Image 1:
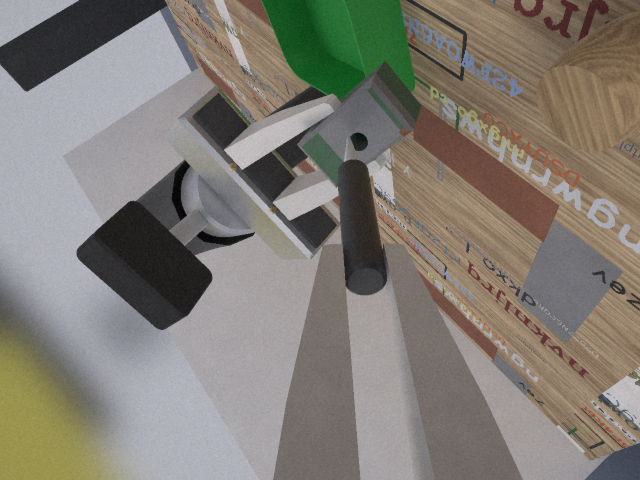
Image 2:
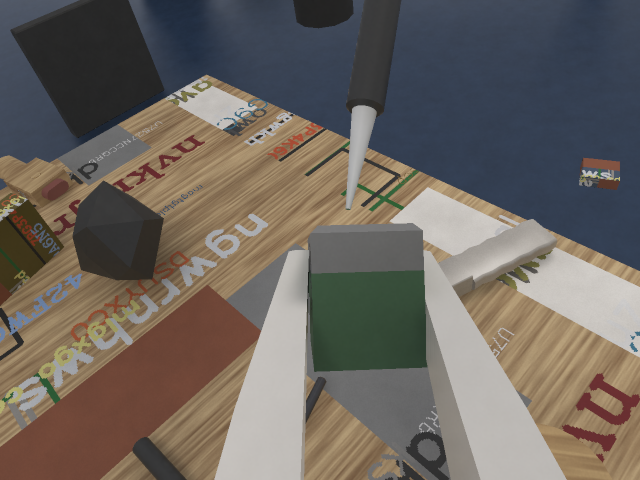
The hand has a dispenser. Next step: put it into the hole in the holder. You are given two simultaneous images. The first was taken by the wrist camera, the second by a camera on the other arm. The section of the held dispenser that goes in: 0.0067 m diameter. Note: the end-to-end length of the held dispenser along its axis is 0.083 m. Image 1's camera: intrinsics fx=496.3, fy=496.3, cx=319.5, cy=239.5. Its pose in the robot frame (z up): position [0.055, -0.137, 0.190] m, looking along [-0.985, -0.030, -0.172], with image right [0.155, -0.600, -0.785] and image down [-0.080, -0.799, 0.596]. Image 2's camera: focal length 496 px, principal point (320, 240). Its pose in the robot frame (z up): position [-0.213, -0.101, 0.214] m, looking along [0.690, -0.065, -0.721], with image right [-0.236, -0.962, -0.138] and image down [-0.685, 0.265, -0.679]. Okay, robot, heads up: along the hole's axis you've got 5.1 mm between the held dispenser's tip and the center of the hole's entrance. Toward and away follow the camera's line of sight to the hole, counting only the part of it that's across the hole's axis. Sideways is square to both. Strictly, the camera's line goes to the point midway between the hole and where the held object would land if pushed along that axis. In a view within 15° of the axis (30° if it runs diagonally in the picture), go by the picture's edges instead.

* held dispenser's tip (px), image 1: (348, 138)
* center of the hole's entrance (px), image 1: (358, 142)
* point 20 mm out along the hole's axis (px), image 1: (346, 163)
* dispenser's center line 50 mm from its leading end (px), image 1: (357, 208)
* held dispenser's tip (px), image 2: (348, 209)
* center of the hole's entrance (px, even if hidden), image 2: (364, 228)
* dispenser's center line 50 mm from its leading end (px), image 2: (376, 37)
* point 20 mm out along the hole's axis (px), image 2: (362, 150)
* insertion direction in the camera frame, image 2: [0.03, 1.00, -0.03]
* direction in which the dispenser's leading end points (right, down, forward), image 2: [-0.17, 0.96, -0.21]
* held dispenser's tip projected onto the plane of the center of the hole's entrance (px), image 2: (348, 229)
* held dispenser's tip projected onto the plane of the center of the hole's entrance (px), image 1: (351, 133)

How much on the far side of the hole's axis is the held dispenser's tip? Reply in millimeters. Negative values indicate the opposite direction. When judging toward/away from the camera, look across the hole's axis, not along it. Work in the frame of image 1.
-1.6

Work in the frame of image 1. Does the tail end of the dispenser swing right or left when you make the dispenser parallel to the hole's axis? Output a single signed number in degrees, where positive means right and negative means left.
-14.5

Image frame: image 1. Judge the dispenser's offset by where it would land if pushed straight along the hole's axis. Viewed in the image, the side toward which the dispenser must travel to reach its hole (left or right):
Right
